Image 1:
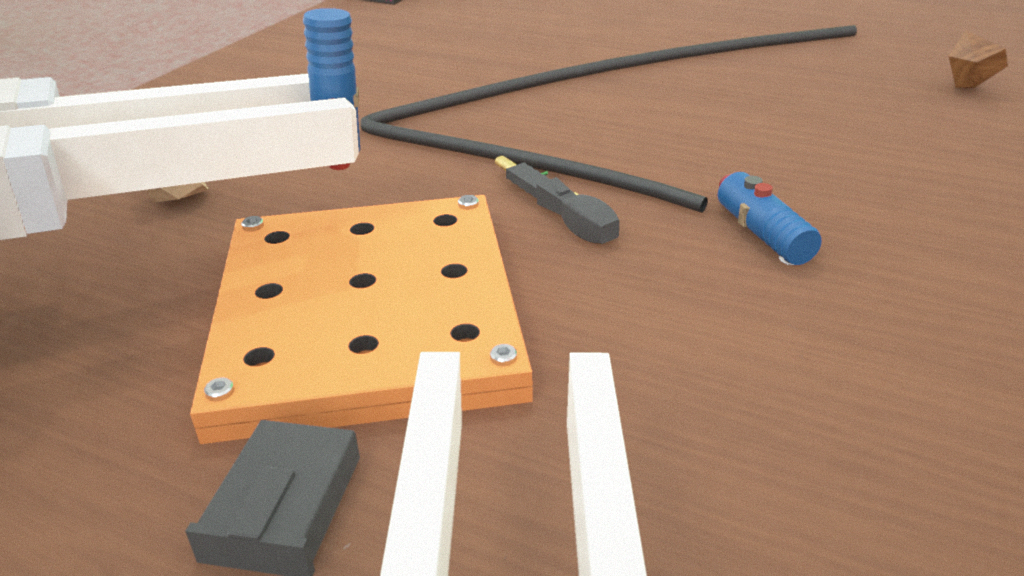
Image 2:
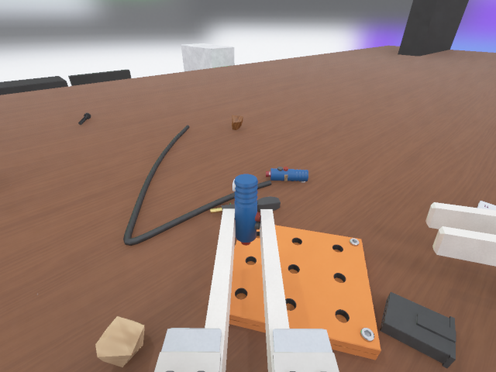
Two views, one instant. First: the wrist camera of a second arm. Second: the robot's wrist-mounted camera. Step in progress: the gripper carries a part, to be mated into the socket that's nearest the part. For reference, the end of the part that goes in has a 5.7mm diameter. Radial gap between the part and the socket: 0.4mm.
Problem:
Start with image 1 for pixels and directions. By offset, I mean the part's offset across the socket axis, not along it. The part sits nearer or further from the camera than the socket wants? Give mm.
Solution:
Further, 2.5 mm.

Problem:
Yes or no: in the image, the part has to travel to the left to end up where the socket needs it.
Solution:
No

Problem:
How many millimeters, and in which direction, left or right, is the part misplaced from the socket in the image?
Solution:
3.5 mm, left

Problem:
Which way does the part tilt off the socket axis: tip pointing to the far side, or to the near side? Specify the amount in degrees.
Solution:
1° to the near side

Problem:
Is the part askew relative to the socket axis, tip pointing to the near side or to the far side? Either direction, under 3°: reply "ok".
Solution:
ok

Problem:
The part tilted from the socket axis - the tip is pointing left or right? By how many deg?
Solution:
4° left

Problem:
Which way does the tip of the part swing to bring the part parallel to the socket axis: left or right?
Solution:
right
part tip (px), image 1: (339, 166)
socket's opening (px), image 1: (362, 228)
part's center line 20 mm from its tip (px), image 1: (333, 95)
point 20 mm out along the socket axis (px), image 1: (352, 164)
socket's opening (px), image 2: (250, 260)
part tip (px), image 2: (245, 242)
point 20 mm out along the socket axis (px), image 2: (251, 237)
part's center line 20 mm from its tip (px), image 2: (246, 213)
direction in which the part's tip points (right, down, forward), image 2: [0.00, 0.87, 0.48]
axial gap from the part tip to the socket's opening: 18.9 mm
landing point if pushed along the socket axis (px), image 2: (245, 264)
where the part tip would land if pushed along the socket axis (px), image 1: (348, 226)
